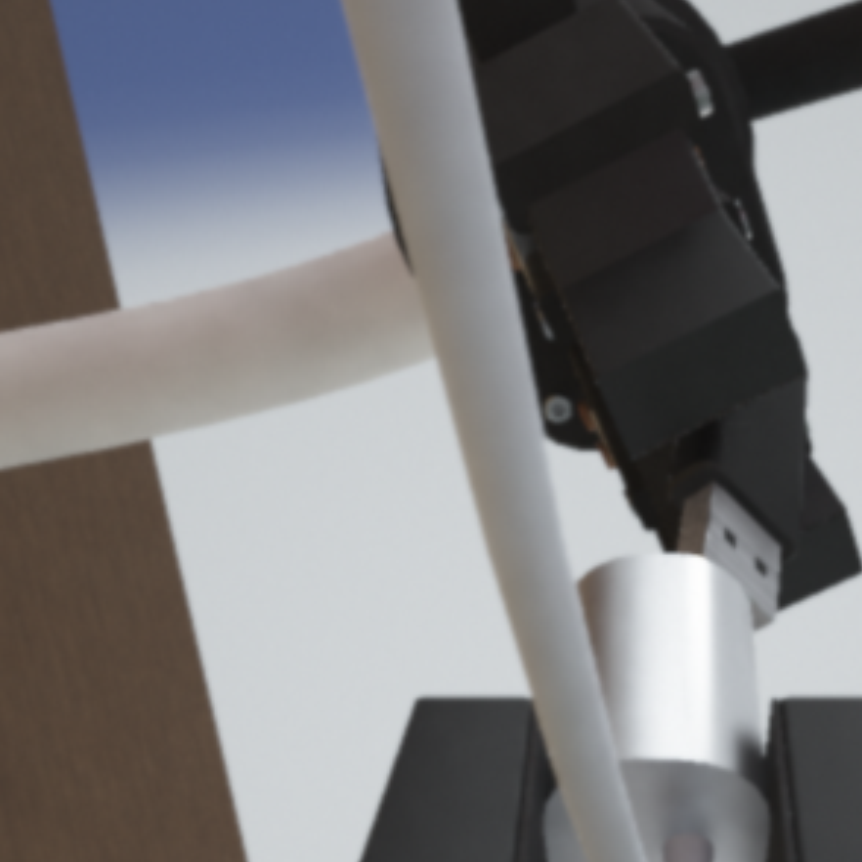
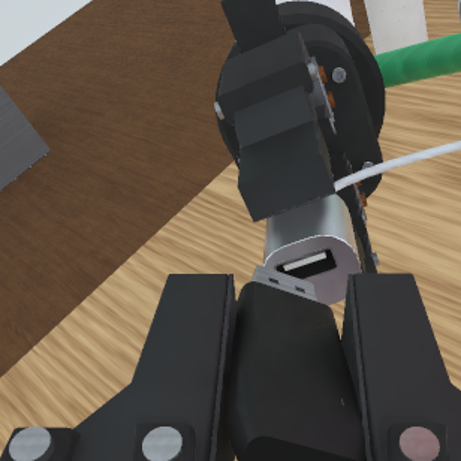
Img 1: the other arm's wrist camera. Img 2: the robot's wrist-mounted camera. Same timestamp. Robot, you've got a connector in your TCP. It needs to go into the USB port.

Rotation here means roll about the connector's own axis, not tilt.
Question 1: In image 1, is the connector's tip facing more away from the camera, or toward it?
Toward
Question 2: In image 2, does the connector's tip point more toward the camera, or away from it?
Away
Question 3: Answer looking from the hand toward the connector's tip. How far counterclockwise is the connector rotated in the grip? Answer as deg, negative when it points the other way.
-21.4
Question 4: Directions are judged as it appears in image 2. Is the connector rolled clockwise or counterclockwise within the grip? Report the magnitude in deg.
21.4° clockwise
